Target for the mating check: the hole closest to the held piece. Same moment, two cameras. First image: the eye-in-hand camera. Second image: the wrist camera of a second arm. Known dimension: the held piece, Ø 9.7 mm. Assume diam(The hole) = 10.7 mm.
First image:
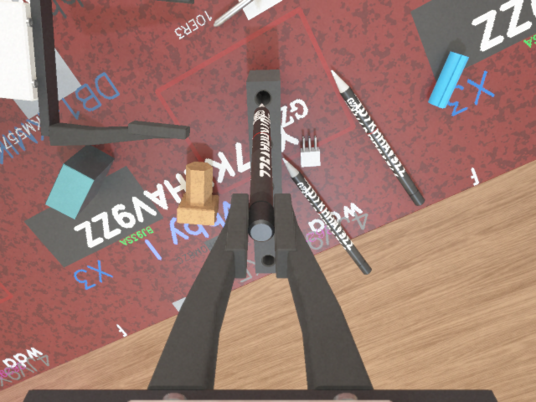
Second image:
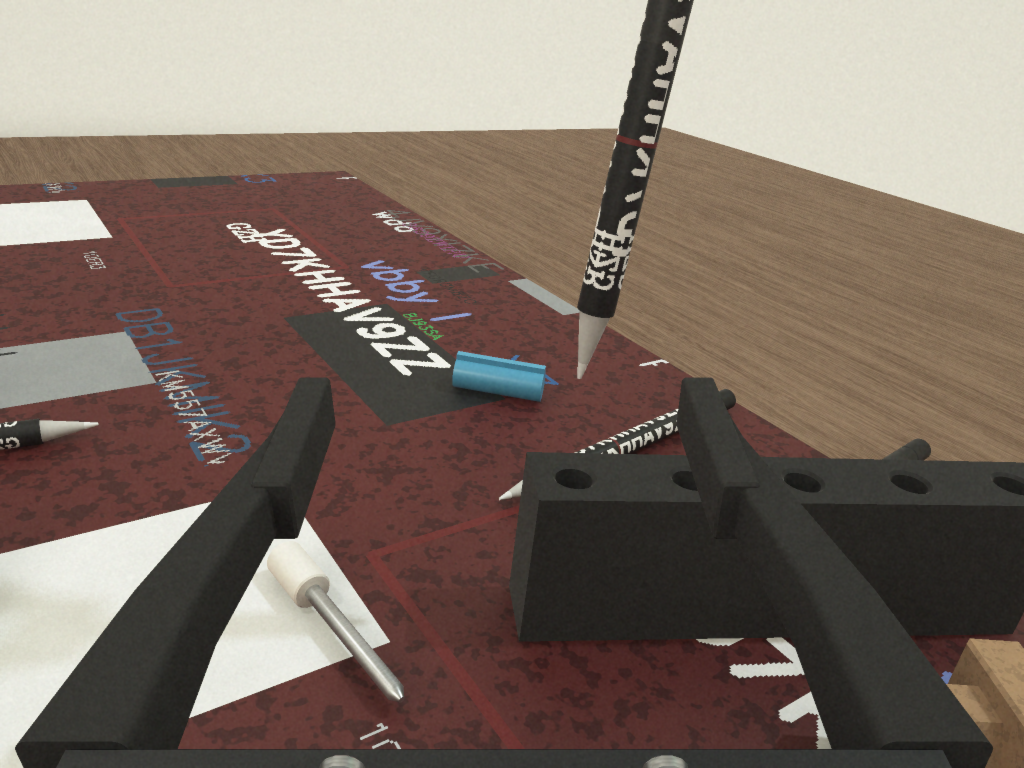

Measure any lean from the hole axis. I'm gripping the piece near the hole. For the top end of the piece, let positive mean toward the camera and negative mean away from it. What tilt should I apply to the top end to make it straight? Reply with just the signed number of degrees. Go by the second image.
3

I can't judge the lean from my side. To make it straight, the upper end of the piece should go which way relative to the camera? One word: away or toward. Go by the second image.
toward

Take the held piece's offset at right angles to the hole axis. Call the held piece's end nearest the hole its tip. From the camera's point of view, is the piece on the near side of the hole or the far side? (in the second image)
The near side.

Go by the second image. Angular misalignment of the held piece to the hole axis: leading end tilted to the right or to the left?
left

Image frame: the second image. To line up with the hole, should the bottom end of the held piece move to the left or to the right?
right

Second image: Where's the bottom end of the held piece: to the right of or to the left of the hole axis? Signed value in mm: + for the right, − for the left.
-2.9
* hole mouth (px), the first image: (263, 98)
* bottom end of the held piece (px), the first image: (261, 104)
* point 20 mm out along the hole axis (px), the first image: (262, 104)
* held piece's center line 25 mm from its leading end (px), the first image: (261, 117)
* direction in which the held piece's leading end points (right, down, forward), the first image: [0.00, -0.51, 0.86]
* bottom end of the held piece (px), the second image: (579, 378)
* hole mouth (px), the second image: (574, 476)
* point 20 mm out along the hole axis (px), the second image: (584, 414)
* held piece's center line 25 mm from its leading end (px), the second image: (600, 289)
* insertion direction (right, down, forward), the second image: [-0.10, 0.88, 0.46]
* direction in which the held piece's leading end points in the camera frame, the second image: [-0.18, 0.89, 0.42]
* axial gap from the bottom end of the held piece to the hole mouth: 30.9 mm
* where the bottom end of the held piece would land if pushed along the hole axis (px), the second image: (563, 476)
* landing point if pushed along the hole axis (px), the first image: (263, 94)
